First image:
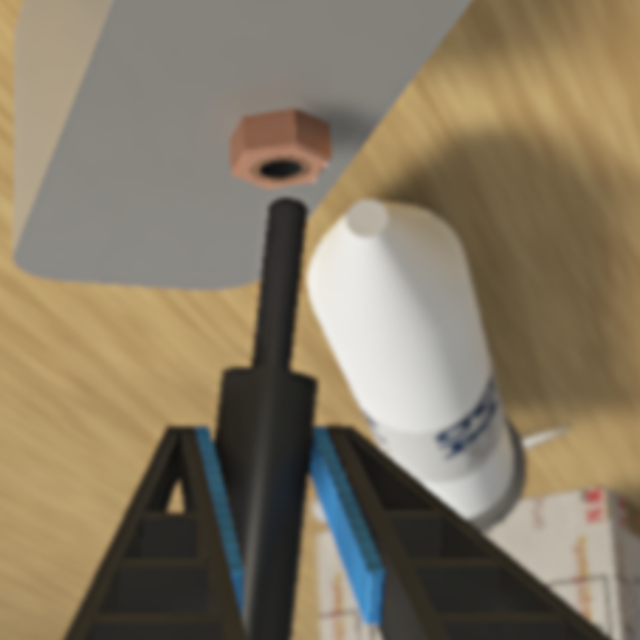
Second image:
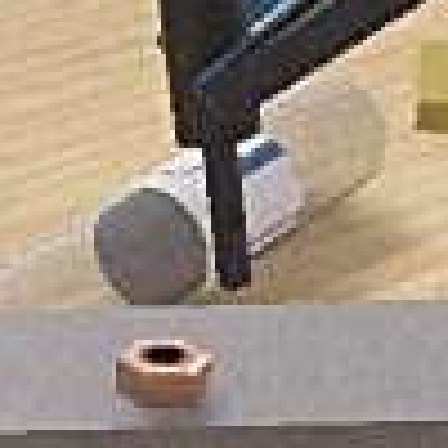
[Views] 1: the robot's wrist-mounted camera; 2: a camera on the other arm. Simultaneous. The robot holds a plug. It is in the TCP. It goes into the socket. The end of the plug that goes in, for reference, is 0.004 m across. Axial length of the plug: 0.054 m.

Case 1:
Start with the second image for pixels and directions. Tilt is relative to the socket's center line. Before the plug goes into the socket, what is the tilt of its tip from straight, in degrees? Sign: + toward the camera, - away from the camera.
+4°
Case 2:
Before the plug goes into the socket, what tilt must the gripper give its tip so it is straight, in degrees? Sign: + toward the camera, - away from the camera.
-4°
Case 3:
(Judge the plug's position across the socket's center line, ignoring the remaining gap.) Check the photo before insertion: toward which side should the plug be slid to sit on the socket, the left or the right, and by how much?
The left, 7.6 mm
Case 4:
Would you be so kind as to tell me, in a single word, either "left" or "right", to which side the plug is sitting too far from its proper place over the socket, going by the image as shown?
right
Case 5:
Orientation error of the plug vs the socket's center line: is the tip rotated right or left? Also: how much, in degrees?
10 deg right
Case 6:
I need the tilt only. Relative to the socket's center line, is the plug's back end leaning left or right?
Left
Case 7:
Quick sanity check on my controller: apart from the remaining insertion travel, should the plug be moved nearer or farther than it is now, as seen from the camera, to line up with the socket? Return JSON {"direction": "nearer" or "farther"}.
{"direction": "nearer"}
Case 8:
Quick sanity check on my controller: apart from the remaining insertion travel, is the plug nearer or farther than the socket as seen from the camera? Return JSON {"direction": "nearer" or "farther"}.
{"direction": "farther"}
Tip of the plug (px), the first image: (289, 202)
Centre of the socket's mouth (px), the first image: (280, 169)
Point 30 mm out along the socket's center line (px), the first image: (291, 440)
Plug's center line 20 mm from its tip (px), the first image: (267, 397)
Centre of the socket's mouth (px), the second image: (164, 355)
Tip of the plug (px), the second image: (235, 286)
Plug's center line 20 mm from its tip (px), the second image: (216, 118)
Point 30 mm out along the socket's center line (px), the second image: (179, 108)
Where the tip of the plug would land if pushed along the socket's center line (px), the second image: (230, 346)
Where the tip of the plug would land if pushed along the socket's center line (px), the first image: (286, 132)
